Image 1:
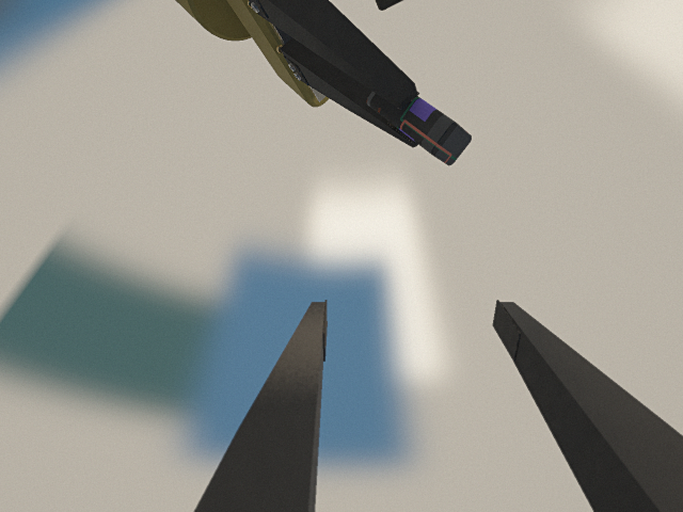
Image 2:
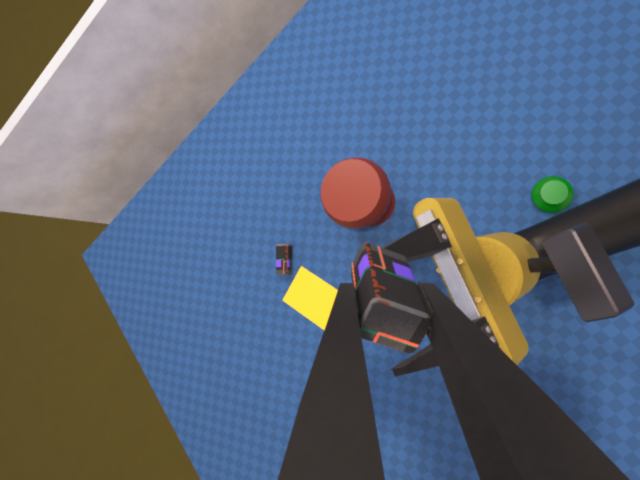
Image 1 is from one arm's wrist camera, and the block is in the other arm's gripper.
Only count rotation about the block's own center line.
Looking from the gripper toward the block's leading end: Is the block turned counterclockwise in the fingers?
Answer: no
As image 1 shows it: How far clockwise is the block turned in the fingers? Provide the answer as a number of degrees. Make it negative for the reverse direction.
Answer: -21
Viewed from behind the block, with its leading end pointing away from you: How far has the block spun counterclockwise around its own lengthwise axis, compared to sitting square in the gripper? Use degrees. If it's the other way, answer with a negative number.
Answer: -21
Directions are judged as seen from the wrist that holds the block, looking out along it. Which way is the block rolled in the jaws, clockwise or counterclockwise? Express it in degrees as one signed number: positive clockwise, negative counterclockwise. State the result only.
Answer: +21
